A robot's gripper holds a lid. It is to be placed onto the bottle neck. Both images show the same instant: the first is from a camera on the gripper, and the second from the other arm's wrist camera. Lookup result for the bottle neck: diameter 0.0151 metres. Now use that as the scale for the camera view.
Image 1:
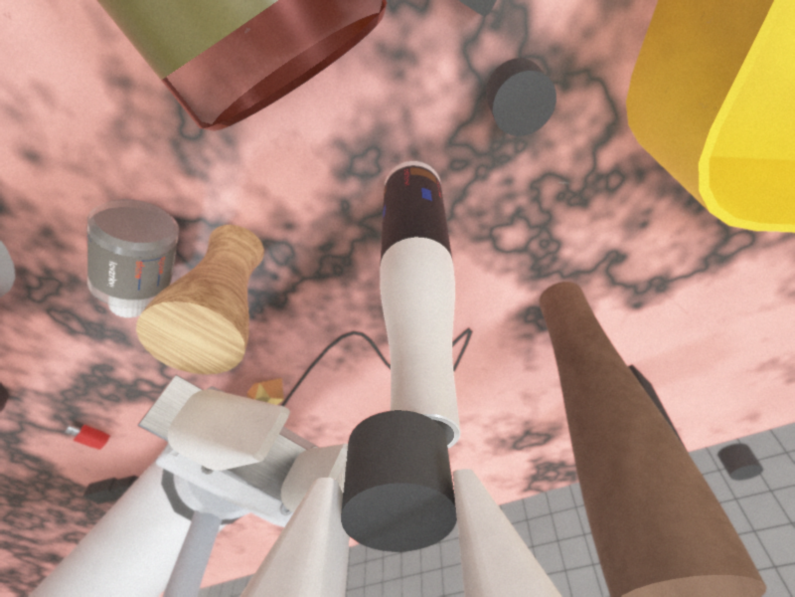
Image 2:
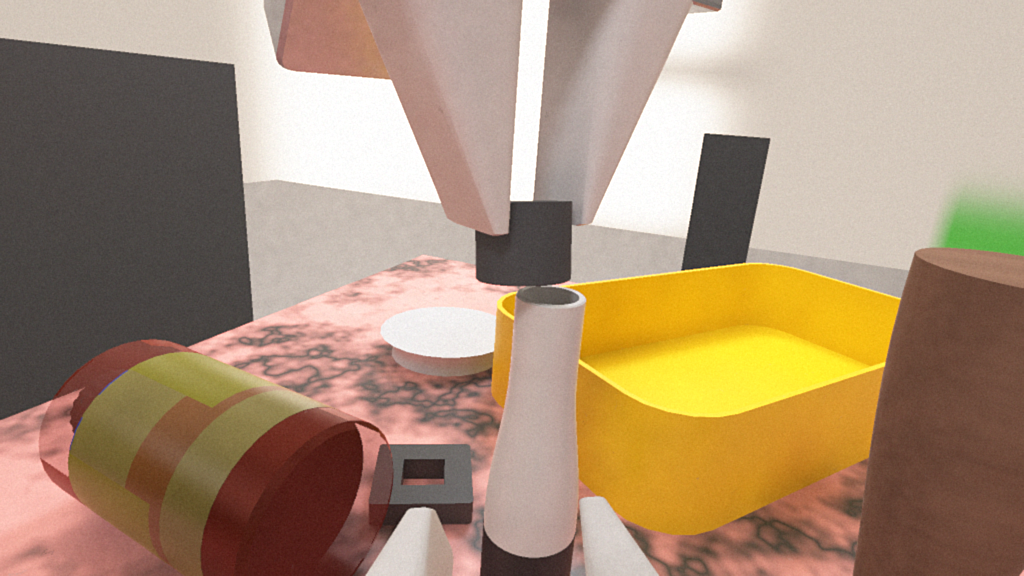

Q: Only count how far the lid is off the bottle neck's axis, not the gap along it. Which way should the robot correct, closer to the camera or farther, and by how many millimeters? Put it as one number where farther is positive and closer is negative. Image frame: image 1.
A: +2.7 mm
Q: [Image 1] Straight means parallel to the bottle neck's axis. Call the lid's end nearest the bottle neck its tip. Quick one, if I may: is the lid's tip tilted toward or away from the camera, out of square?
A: Away
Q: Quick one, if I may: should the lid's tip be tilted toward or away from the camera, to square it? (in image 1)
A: Toward
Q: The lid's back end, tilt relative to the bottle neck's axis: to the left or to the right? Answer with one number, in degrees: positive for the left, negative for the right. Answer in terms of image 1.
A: -1
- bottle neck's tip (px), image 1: (425, 435)
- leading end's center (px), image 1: (397, 444)
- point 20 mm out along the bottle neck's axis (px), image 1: (430, 534)
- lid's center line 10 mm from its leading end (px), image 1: (398, 487)
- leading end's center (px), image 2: (523, 279)
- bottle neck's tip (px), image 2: (550, 295)
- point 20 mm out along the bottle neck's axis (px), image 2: (559, 202)
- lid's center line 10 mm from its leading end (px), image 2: (523, 231)
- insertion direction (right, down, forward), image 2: [-0.07, 0.95, 0.30]
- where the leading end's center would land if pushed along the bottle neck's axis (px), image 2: (522, 295)
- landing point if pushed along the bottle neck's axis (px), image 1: (397, 429)
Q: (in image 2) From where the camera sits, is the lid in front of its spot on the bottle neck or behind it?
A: in front
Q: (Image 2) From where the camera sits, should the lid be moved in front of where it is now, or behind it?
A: behind
